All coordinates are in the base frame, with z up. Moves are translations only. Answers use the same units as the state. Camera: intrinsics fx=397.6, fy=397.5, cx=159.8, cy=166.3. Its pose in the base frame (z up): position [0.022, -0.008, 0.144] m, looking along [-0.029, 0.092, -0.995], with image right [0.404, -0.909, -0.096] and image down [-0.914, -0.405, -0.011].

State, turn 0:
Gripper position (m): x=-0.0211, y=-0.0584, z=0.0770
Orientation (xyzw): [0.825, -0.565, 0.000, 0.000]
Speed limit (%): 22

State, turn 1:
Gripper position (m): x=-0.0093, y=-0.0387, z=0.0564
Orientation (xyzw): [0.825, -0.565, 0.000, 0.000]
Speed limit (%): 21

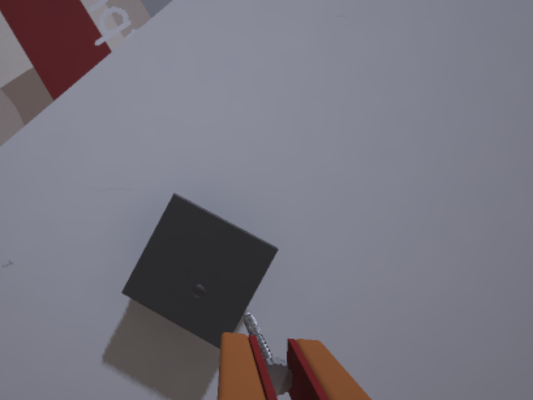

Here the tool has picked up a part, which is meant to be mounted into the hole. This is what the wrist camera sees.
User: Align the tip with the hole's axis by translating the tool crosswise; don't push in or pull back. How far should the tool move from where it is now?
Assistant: x=-0.0056, y=0.0115, z=0.0000
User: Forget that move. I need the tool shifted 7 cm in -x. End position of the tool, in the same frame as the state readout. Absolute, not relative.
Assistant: x=-0.0793, y=-0.0387, z=0.0564
